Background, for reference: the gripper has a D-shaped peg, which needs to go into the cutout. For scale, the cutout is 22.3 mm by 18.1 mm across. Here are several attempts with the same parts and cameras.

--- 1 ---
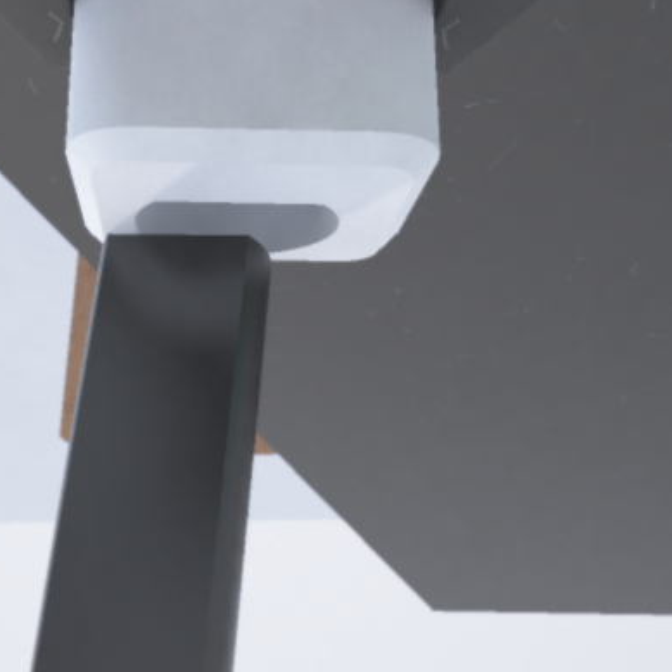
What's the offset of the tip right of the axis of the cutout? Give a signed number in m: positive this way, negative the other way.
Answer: -0.0055
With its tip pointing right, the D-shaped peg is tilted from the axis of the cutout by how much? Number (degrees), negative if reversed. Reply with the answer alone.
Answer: 5
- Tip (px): x=187, y=257
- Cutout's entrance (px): x=236, y=224
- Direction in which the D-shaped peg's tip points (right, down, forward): [0.12, -0.89, 0.45]
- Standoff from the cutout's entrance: 0.0016 m

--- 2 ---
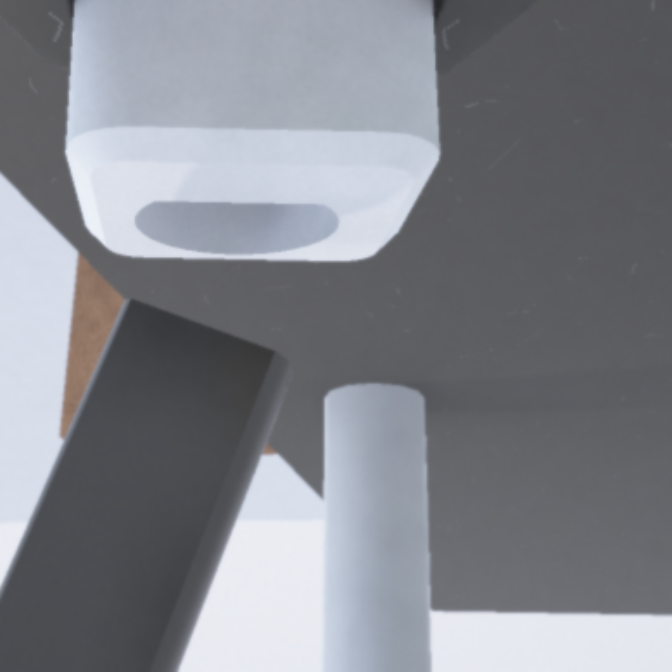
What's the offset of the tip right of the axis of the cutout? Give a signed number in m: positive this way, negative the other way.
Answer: -0.0029
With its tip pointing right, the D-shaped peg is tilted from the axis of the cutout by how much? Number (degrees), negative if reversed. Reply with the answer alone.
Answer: 21
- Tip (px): x=208, y=337
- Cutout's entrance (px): x=236, y=224
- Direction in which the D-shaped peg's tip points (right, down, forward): [0.38, -0.89, 0.25]
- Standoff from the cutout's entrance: 0.0126 m

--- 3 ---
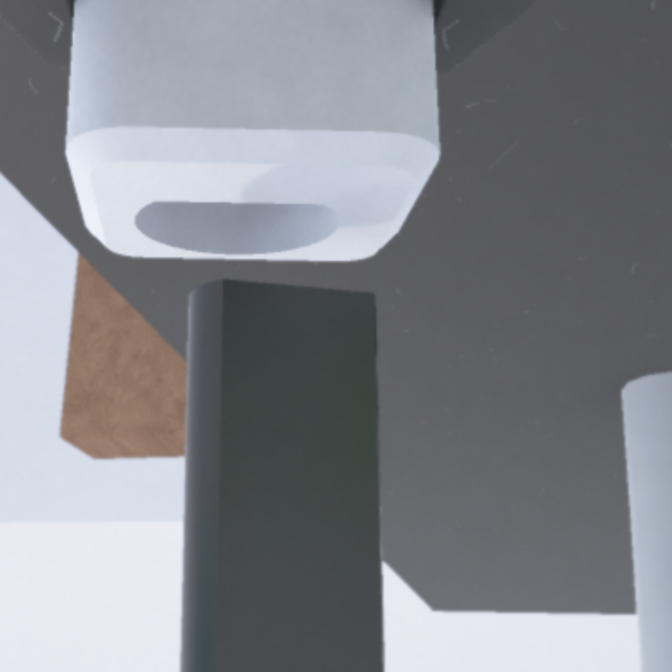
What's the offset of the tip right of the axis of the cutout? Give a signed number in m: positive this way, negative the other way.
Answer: 0.0049
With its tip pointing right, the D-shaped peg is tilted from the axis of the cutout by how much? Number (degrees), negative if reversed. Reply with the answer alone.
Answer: 0
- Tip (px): x=281, y=299
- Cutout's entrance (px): x=236, y=224
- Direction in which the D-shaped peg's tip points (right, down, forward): [0.02, -0.96, 0.29]
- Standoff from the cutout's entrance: 0.0089 m

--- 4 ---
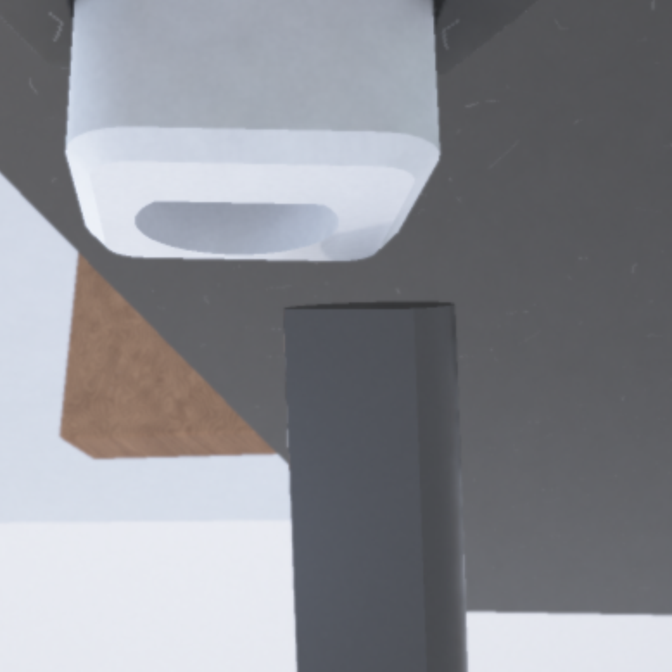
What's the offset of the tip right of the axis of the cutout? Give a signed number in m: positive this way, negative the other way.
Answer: 0.0146
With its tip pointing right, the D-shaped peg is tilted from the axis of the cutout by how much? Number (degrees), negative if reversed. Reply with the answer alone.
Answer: -2
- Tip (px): x=368, y=306
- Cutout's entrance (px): x=236, y=224
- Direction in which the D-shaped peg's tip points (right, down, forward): [-0.04, -1.00, 0.00]
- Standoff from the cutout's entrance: 0.0065 m

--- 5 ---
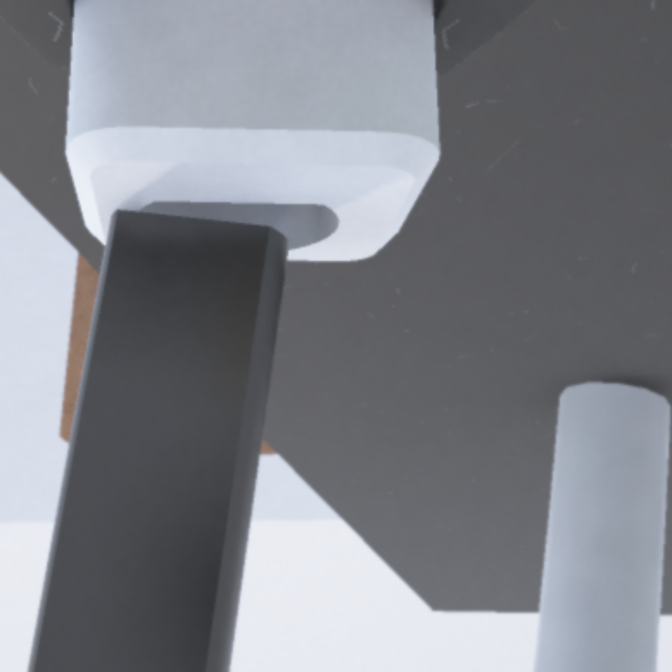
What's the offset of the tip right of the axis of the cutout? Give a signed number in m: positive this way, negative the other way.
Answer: -0.0040
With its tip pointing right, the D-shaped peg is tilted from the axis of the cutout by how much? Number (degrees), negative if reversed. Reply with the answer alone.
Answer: 8
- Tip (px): x=199, y=233
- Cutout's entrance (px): x=236, y=224
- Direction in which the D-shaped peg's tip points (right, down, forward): [0.16, -0.95, 0.26]
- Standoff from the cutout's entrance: 0.0015 m

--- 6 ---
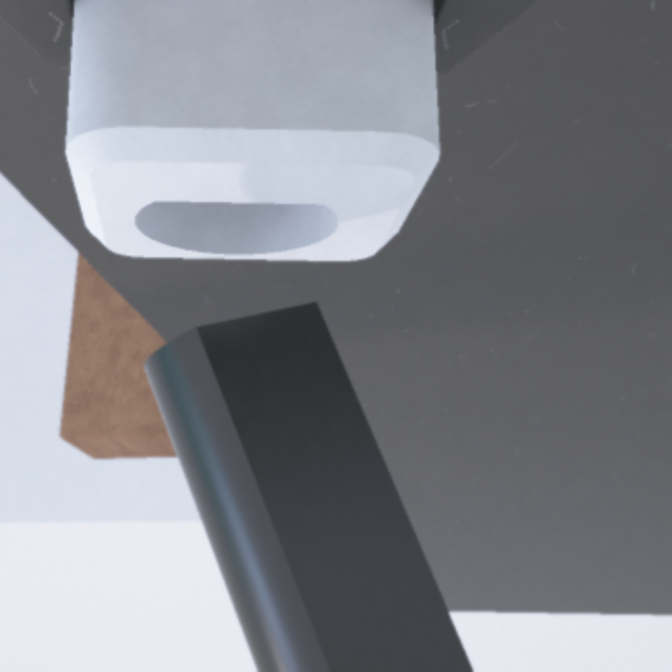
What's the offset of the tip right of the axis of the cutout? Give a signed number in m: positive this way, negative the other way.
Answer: -0.0005
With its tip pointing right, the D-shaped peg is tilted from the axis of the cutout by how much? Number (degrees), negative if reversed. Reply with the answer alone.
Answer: -22
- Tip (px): x=230, y=334
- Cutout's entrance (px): x=236, y=224
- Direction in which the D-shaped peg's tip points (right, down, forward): [-0.35, -0.89, 0.28]
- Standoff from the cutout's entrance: 0.0124 m

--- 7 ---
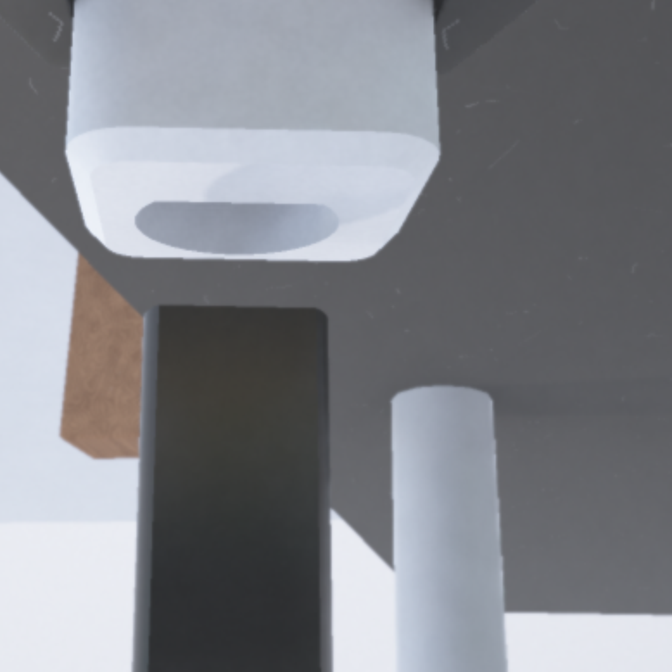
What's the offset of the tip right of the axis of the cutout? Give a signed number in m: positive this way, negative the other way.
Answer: 0.0000
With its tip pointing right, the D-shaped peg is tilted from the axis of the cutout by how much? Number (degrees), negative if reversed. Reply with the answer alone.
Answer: 0
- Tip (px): x=235, y=319
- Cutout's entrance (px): x=236, y=224
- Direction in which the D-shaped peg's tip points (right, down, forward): [0.02, -0.96, 0.29]
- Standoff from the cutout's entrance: 0.0107 m

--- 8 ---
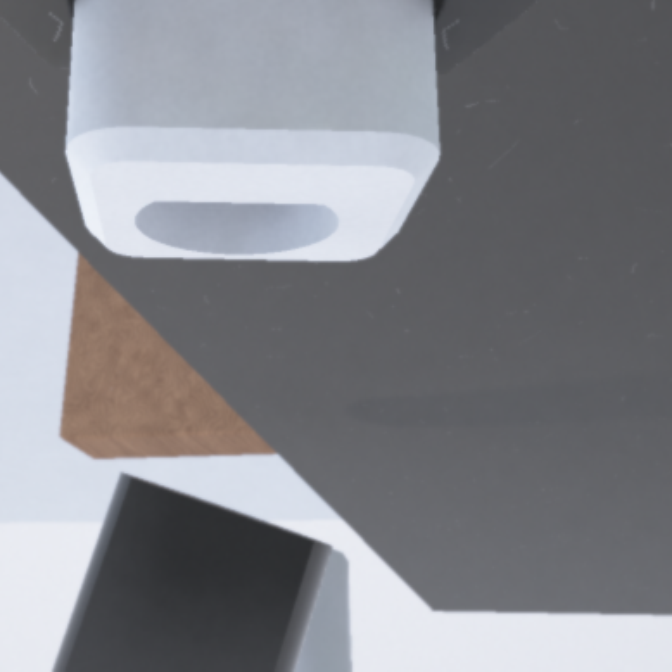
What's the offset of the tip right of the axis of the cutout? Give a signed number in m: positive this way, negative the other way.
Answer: -0.0007
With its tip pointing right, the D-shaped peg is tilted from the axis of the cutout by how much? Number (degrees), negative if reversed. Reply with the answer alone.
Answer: 18
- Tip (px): x=225, y=508
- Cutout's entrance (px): x=236, y=224
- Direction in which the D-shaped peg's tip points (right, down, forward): [0.32, -0.93, 0.18]
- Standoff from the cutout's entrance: 0.0315 m
